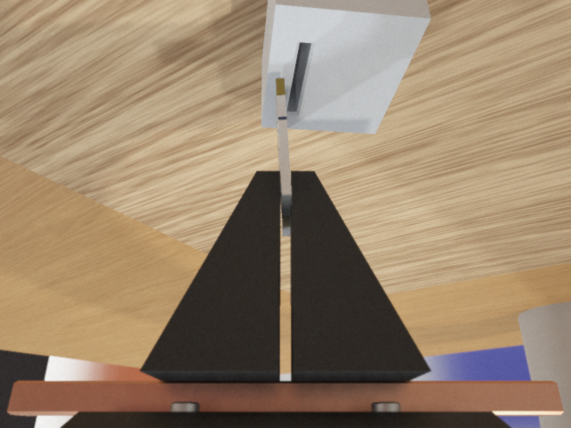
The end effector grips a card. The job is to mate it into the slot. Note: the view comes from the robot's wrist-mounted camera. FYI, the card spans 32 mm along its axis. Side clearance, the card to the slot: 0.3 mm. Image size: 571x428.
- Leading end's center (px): [280, 108]
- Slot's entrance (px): [298, 82]
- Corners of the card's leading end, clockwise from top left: [275, 77], [284, 77], [284, 134], [277, 134]
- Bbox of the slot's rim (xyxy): [286, 44, 311, 114]
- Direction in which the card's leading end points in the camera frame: [-0.05, -0.91, 0.42]
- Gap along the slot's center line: 1.7 mm
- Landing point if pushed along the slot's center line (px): [280, 103]
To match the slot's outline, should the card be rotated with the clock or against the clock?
with
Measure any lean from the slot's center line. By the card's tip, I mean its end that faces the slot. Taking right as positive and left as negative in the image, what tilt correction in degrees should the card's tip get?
2°
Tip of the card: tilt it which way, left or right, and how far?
2° to the right
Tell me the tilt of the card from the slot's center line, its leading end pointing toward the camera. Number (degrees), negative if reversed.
2
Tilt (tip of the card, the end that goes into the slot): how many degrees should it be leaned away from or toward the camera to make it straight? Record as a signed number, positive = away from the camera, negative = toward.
2°
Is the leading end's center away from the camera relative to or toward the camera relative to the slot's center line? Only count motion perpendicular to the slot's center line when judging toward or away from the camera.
Away
